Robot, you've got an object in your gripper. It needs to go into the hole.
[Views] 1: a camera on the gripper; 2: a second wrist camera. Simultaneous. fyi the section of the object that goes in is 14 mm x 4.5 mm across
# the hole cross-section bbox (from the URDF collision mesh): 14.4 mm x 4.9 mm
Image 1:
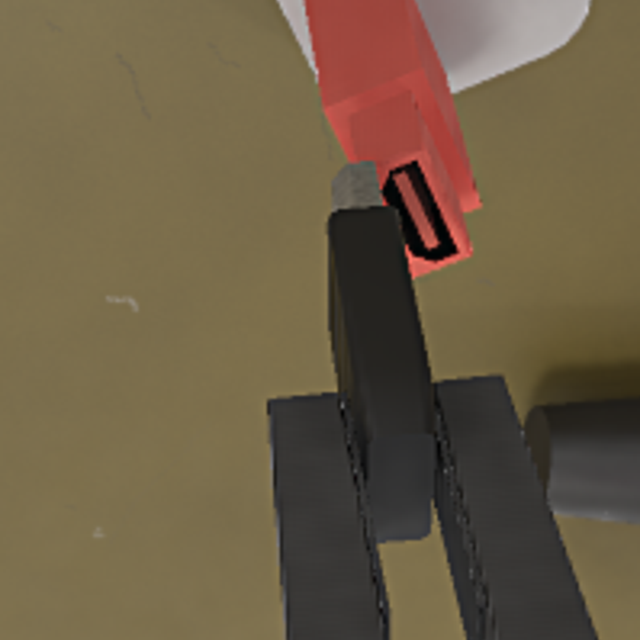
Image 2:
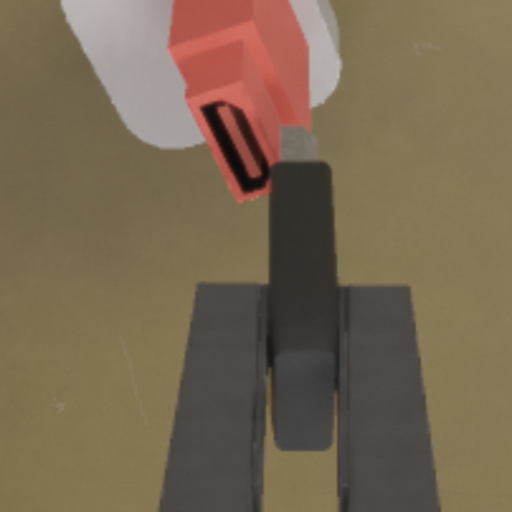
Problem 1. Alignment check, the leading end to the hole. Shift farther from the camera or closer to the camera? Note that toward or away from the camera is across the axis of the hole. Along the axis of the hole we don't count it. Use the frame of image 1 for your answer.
farther

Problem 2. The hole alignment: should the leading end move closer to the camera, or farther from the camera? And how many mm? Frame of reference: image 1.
3.7 mm farther

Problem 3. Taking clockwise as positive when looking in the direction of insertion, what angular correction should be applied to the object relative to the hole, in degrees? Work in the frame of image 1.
-21°

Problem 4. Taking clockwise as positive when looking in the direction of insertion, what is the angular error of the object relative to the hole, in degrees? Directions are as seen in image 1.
21°

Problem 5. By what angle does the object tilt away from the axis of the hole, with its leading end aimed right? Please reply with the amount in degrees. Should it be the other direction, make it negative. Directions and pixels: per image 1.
0
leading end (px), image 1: (352, 214)
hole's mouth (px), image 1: (417, 216)
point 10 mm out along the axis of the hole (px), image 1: (431, 277)
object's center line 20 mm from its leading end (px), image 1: (374, 343)
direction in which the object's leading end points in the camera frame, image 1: [-0.05, -0.76, 0.65]
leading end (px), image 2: (298, 171)
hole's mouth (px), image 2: (239, 146)
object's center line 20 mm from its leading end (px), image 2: (301, 278)
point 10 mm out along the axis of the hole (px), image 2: (237, 196)
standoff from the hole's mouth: 1.7 mm
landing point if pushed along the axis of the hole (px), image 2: (298, 163)
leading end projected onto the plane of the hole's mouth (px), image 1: (350, 204)
